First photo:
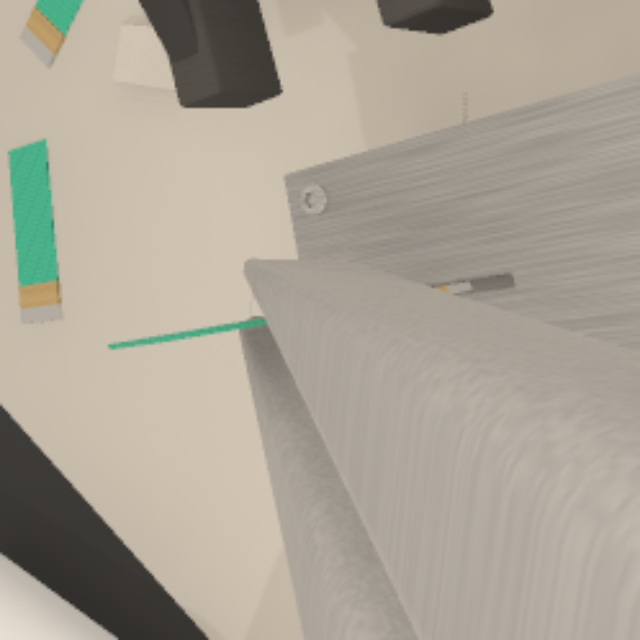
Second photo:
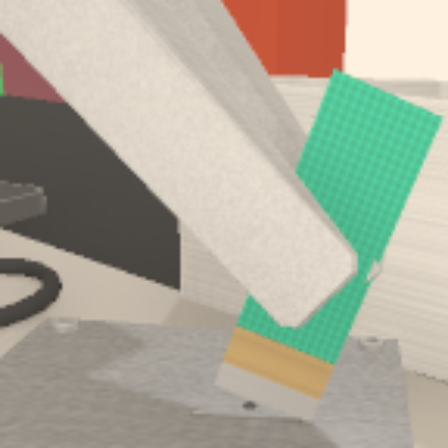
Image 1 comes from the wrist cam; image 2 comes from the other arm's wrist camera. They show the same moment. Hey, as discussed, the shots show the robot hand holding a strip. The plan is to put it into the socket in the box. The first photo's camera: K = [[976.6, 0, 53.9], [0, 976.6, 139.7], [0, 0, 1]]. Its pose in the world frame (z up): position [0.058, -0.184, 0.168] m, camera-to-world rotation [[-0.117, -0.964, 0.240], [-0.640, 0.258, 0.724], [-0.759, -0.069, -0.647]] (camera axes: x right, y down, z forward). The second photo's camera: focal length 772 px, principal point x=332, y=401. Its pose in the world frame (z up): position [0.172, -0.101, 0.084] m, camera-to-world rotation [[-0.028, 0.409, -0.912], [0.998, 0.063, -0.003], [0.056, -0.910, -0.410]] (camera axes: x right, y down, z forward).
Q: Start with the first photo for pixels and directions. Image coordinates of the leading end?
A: x=430, y=292

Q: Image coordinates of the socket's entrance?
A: x=455, y=288

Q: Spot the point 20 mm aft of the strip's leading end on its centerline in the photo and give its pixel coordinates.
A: x=316, y=311

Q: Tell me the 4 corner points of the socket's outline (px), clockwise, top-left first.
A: x=402, y=290, x=510, y=273, x=513, y=286, x=405, y=302

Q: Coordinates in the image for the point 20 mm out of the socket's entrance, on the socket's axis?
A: x=379, y=293

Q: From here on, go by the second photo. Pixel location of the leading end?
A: x=262, y=402

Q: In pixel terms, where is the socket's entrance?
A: x=246, y=417

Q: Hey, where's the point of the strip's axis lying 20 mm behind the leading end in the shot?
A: x=311, y=283

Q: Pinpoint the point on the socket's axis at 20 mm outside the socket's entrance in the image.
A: x=247, y=292

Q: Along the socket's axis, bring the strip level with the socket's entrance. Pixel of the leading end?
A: x=262, y=418

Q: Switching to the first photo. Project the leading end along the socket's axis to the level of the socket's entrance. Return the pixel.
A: x=439, y=291

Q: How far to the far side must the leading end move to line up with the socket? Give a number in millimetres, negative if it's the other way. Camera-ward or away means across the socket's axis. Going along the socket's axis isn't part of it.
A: -2.4

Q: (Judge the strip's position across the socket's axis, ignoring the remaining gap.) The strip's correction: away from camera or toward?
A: Toward the camera.

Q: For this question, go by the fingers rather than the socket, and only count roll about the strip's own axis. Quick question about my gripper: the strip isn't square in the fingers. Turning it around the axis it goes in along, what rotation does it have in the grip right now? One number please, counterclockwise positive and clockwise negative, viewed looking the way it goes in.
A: 27°

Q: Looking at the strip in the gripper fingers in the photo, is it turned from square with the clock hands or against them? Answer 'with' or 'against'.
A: against

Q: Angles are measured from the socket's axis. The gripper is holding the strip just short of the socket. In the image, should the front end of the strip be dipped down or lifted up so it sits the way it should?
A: down

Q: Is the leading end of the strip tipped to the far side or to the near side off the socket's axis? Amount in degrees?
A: 19° to the near side
